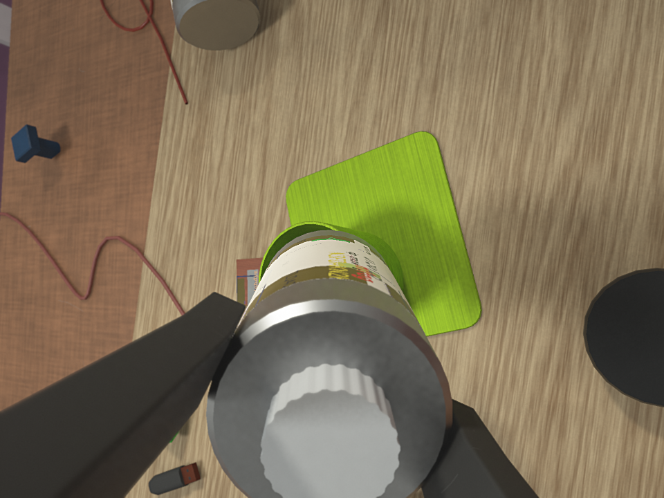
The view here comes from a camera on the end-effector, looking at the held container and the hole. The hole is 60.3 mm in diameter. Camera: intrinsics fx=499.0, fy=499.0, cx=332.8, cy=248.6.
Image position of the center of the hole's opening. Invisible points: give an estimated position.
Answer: [307, 282]

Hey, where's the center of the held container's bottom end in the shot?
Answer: [328, 294]

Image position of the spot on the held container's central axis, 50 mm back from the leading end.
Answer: [328, 337]

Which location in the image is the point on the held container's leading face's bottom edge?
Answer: [328, 352]

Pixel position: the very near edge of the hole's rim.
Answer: [360, 281]

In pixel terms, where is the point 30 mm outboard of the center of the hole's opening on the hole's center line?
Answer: [274, 281]

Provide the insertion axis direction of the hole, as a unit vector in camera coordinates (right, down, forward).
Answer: [0.47, 0.06, 0.88]

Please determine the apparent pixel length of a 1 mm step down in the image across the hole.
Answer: 1.9

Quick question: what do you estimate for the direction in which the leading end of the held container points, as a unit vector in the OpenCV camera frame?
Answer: [-0.01, -0.19, 0.98]

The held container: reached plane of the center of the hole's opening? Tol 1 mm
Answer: no

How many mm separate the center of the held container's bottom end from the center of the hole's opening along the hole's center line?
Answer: 32.7 mm

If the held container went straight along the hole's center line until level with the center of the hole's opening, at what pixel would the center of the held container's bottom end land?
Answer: [360, 293]

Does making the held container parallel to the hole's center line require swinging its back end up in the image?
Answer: yes

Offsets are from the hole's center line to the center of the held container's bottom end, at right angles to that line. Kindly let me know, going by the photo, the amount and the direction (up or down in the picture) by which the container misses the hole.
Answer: Down, 5.9 mm

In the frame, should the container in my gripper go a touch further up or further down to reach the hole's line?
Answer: up

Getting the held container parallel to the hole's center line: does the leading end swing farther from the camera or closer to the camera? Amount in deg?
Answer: closer, 28.9 degrees

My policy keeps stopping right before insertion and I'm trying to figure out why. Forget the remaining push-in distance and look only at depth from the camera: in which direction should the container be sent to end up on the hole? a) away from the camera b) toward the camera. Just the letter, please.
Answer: a

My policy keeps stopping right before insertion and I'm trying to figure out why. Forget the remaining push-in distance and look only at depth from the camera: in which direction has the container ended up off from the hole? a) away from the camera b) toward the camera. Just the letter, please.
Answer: b
